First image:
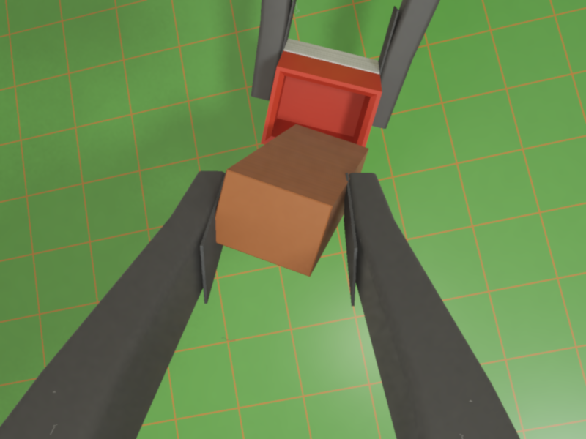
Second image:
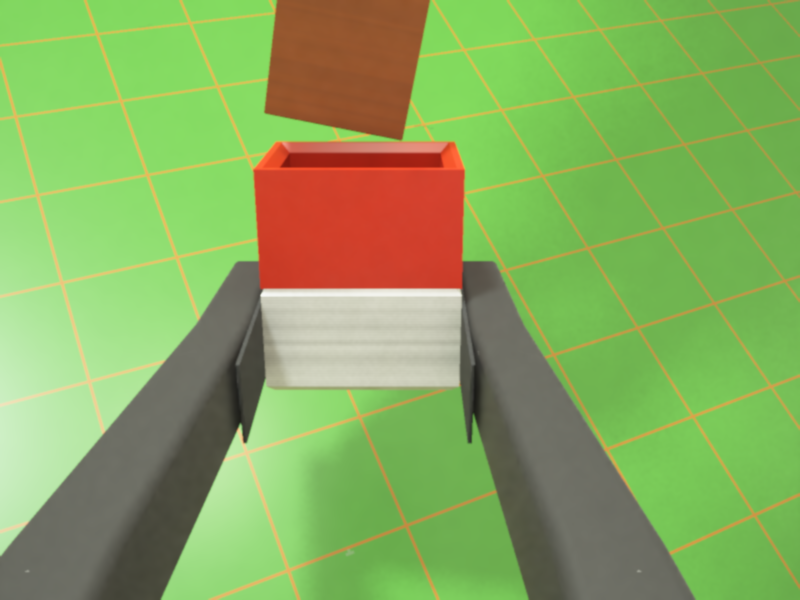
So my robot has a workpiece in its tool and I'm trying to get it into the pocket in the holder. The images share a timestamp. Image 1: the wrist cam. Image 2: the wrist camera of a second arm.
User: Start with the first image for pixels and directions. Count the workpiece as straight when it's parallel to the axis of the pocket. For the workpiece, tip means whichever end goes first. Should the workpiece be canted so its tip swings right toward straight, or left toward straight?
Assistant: Left
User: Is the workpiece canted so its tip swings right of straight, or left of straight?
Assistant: Right
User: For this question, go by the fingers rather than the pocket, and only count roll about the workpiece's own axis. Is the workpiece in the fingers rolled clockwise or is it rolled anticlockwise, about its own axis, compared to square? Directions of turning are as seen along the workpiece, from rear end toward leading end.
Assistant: clockwise
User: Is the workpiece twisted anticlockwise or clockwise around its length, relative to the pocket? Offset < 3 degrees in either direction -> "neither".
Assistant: neither
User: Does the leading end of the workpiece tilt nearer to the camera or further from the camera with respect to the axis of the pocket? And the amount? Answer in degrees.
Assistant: further, 11 degrees
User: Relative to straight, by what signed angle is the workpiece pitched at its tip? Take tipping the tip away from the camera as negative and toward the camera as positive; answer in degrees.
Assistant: -11°
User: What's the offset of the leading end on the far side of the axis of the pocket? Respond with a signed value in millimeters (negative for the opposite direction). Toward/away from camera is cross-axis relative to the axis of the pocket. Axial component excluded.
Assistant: +13.1
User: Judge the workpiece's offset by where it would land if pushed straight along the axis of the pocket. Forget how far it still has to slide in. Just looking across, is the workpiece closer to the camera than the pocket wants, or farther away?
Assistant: farther away
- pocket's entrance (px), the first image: (319, 118)
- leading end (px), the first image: (324, 161)
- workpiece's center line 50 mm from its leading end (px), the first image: (290, 199)
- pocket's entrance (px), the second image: (362, 154)
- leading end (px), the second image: (338, 113)
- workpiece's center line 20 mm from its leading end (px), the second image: (355, 8)
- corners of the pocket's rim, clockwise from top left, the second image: (289, 144), (440, 144), (446, 166), (273, 166)
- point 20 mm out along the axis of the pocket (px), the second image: (360, 41)
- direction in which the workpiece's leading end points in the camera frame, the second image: [-0.19, 0.85, 0.48]
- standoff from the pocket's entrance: 5.8 mm
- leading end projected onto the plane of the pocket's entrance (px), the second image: (339, 142)
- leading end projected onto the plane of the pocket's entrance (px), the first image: (325, 155)
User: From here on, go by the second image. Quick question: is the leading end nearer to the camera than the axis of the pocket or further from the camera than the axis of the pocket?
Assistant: further
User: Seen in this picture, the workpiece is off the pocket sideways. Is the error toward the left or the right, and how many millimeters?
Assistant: Toward the left, 4.4 mm
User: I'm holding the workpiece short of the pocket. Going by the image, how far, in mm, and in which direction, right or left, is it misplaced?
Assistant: 4.4 mm, left
